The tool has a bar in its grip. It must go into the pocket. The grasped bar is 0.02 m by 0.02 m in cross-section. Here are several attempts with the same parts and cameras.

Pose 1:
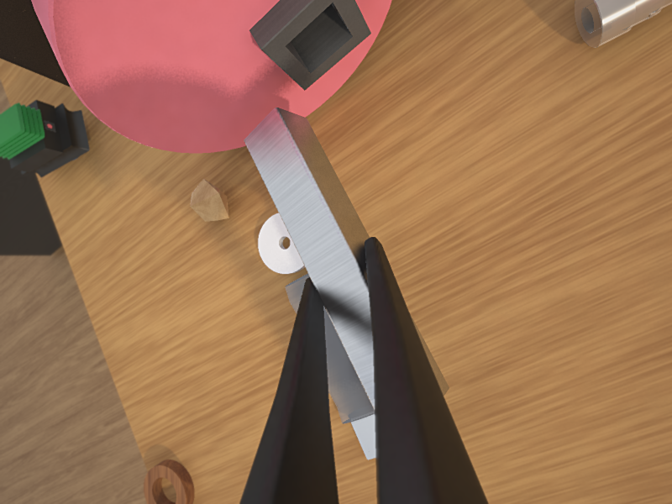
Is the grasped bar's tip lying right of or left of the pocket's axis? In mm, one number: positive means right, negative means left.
-31
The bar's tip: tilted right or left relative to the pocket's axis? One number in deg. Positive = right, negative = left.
2.8
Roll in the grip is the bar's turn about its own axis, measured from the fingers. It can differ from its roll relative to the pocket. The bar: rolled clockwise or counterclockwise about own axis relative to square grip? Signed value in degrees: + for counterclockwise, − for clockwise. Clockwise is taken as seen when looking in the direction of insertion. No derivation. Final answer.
12.2
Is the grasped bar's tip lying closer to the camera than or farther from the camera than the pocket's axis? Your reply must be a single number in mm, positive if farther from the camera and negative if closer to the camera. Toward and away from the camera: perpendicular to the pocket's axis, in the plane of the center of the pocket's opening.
13

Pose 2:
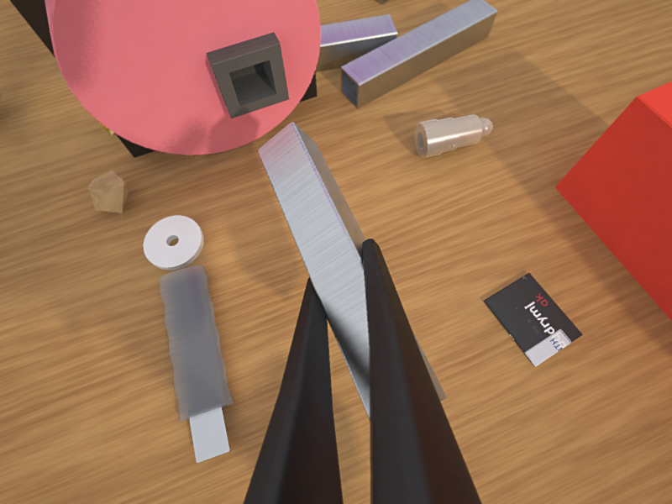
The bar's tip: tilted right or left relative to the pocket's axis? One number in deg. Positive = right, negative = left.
0.6
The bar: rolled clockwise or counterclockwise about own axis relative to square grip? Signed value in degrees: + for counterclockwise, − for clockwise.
0.0
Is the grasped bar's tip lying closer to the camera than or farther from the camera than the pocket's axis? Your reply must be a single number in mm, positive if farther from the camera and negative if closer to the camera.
-5

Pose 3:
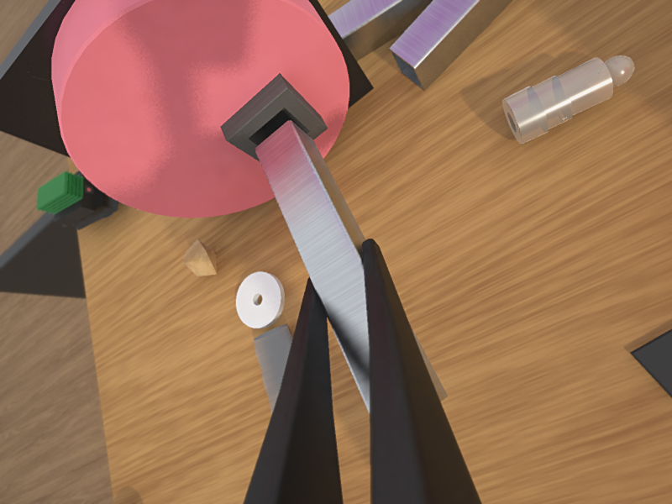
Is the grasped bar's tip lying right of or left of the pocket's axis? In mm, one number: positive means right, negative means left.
0
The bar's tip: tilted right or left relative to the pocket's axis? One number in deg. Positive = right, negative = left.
0.0
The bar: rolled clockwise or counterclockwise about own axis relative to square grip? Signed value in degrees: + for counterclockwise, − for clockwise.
0.0
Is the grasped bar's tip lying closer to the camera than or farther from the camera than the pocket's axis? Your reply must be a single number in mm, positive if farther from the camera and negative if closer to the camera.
0

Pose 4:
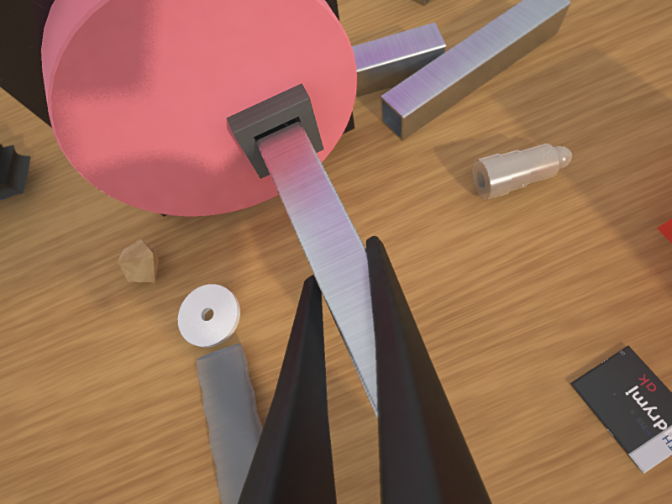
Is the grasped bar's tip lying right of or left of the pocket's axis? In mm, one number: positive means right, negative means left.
0
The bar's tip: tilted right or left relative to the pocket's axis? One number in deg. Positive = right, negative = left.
0.1
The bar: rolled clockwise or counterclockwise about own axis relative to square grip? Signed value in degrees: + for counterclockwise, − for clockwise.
-20.8
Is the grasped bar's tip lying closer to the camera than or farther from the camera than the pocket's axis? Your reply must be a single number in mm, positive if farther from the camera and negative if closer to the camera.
0

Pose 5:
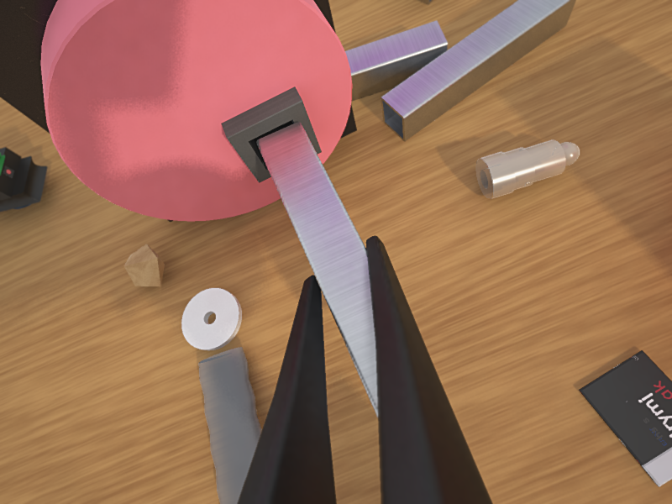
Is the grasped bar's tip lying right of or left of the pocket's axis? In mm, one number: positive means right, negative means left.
2
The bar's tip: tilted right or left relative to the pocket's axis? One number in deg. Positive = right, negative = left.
-0.5
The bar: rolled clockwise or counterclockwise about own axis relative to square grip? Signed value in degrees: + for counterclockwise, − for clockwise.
-21.9
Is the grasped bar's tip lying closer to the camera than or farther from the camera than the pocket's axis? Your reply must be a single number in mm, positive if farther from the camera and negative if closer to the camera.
-1
